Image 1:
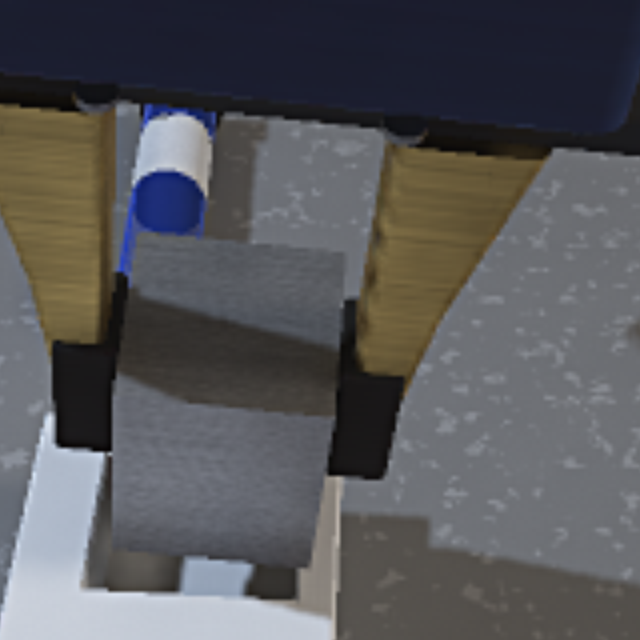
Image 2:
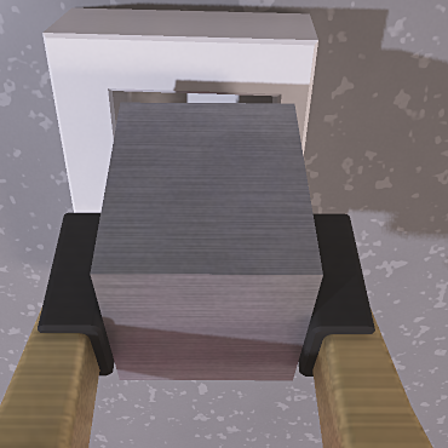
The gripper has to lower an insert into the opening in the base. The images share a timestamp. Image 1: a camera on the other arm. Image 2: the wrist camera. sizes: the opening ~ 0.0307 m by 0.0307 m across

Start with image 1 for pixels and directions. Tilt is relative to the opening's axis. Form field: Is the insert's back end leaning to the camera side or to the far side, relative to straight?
The back end leans 14° to the camera side.
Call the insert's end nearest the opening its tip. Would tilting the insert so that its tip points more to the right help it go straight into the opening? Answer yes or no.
yes
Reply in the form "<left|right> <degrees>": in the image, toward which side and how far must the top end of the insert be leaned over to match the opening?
left 3
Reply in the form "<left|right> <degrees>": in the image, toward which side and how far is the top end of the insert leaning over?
right 3
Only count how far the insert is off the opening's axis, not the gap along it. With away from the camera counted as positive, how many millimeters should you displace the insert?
-3 mm
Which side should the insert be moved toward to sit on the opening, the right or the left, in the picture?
left
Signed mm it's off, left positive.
-3 mm
